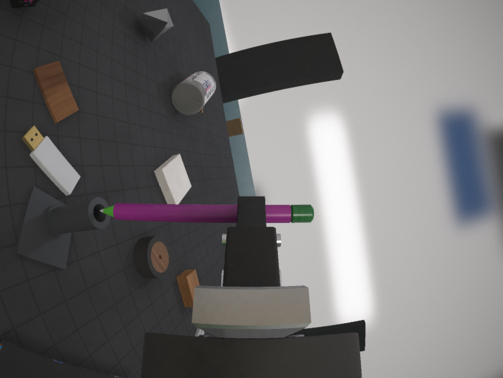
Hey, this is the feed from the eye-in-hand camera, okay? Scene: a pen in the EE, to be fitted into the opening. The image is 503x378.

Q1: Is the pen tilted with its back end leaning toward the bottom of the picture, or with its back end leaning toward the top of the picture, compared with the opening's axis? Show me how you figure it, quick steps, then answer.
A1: Leading end at x=100, y=210
50 mm back along its center line: x=186, y=213
If it were straight, that would be at x=176, y=196
The difference has a component of 19.5 px toward the bottom of the picture
At about 2.19 px/mm, that's 19.5 / 2.19 = 8.9 mm
Its back end leans asin(8.9 / 50) = 10° that way, so its leading end points toward the top of the picture
So: Down
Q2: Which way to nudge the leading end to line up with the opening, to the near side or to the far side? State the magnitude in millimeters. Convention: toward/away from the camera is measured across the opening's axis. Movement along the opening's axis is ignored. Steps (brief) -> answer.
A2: Leading end at x=100, y=210, opening at x=99, y=213
Gap along the axis ≈ 1.9 mm
Pushed straight in, it lands at x=98, y=211
Its miss has a component of 1.4 px to the near side
Scale that way ≈ 1.28 px/mm
Offset = 1.4 / 1.28 = 1.1 mm
So: Far side, 1.1 mm
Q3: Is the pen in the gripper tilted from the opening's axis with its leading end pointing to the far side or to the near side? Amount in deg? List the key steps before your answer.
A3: If it were straight, the pen would be seen about 42° from end-on
It's seen about 55° from end-on
Its back end leans 55 - 42 = 13° to the far side, so its leading end points to the near side
So: Near side, 13°
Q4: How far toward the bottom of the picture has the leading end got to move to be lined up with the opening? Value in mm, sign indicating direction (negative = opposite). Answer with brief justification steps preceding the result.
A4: Leading end at x=100, y=210, opening at x=99, y=213
Gap along the axis ≈ 1.9 mm
Pushed straight in, it lands at x=98, y=211
Its miss has a component of 2.1 px toward the top of the picture
Scale that way ≈ 1.85 px/mm
Offset = 2.1 / 1.85 = 1.1 mm
So: 1.1
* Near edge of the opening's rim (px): x=93, y=214
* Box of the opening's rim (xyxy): [93, 203, 106, 222]
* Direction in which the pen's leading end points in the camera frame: [-1.00, 0.00, 0.00]
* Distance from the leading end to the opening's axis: 1.6 mm
